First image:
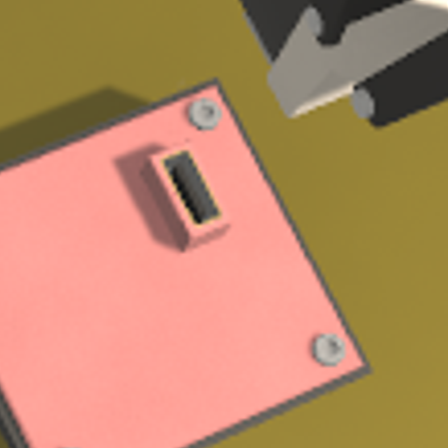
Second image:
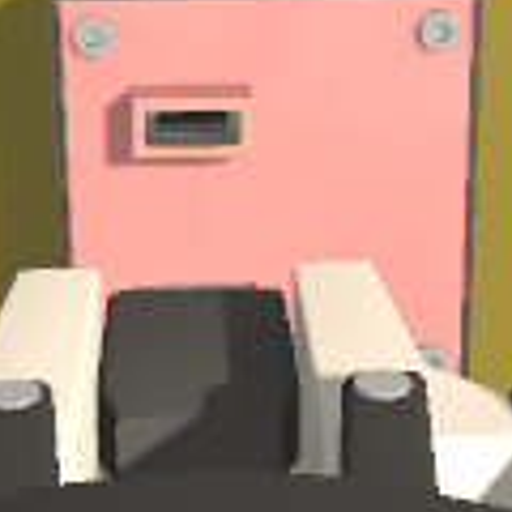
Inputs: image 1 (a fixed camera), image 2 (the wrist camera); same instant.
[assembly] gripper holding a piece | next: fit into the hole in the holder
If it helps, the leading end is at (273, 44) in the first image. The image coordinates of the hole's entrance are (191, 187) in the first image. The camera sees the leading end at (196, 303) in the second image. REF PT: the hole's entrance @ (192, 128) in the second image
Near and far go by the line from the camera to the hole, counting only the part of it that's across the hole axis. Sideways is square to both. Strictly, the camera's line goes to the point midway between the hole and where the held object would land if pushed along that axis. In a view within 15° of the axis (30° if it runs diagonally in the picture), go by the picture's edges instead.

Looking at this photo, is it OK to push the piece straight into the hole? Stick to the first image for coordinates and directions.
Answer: Yes. It's lined up and straight, so push it straight in.
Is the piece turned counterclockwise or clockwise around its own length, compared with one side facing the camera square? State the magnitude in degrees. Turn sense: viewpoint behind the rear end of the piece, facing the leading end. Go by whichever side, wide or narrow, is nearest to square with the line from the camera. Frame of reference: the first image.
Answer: 35° clockwise
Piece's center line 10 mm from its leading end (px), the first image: (286, 21)
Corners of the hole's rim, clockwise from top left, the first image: (161, 160), (187, 150), (221, 215), (195, 225)
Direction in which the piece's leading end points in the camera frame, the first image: [-0.20, 0.32, 0.93]
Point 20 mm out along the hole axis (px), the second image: (193, 166)
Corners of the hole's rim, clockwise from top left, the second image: (144, 112), (240, 110), (241, 145), (145, 147)
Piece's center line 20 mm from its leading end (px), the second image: (197, 376)
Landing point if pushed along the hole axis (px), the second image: (192, 129)
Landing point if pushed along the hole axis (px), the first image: (190, 188)
